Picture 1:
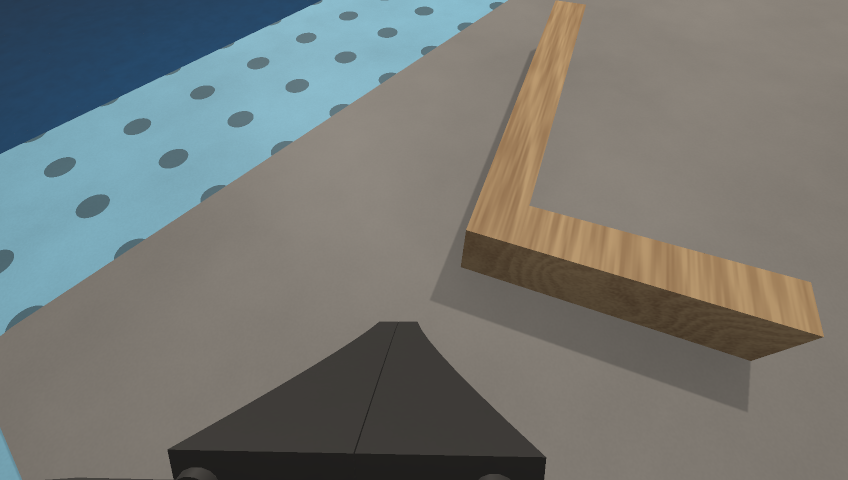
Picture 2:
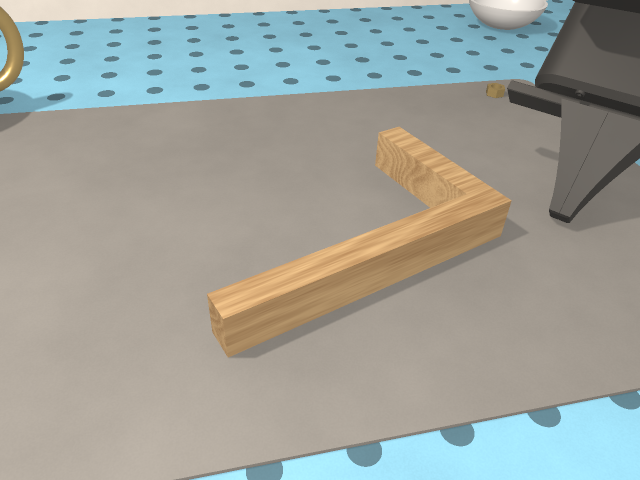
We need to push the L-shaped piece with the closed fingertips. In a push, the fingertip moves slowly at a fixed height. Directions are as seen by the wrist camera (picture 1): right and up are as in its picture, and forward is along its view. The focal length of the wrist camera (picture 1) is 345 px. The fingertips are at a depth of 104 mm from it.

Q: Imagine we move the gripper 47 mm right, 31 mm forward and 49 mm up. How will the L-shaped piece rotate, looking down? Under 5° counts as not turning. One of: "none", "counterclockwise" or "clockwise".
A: none
